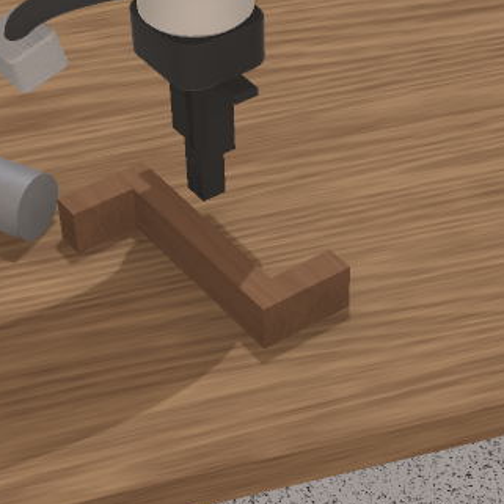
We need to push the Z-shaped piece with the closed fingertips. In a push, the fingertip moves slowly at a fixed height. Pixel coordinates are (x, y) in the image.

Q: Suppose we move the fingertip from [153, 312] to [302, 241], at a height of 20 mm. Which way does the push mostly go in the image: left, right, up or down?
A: right

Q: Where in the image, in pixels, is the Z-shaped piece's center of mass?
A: [201, 251]

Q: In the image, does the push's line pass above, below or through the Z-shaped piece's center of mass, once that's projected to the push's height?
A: Below it

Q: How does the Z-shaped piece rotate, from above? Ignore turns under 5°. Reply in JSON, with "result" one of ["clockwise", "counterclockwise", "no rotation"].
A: {"result": "counterclockwise"}
